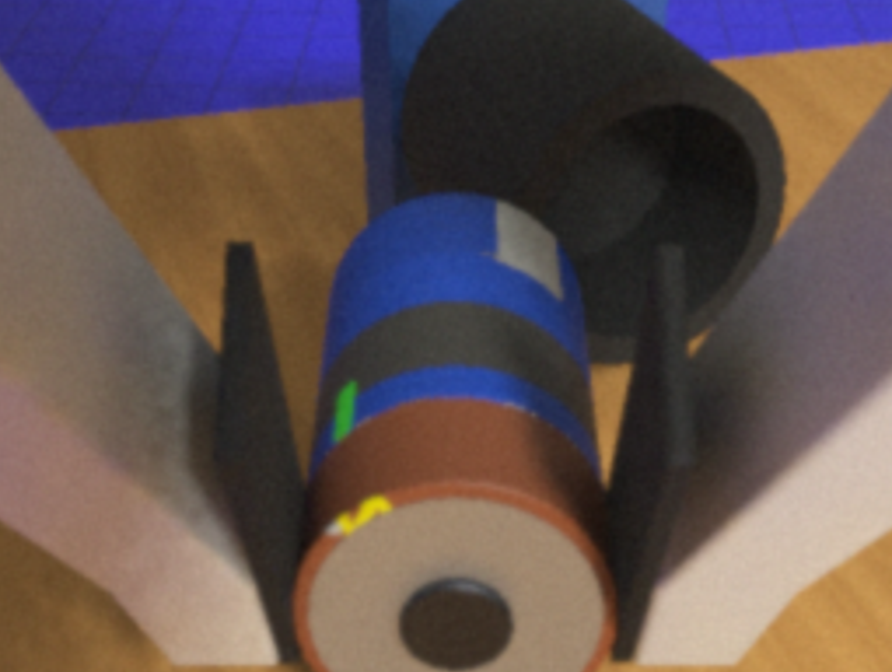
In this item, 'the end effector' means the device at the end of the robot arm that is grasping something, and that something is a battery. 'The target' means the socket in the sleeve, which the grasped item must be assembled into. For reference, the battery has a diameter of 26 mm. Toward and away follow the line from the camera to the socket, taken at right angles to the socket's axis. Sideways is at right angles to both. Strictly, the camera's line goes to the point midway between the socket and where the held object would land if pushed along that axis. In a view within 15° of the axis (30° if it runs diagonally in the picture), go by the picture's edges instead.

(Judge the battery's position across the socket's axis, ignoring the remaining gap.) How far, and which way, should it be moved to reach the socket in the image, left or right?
21.0 mm right

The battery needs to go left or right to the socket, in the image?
Right

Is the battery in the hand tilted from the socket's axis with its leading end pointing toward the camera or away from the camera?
away

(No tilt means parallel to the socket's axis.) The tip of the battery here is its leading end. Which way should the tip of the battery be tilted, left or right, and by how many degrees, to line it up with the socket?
Left, 16 degrees

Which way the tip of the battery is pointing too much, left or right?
It points too much to the right.
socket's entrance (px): (650, 226)
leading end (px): (455, 312)
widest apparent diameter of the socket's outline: 254 px
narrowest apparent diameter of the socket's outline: 196 px
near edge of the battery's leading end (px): (374, 217)
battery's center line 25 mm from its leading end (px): (455, 446)
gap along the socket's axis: 6.0 mm
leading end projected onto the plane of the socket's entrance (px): (435, 286)
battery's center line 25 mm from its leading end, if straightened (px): (550, 435)
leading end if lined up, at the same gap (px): (675, 250)
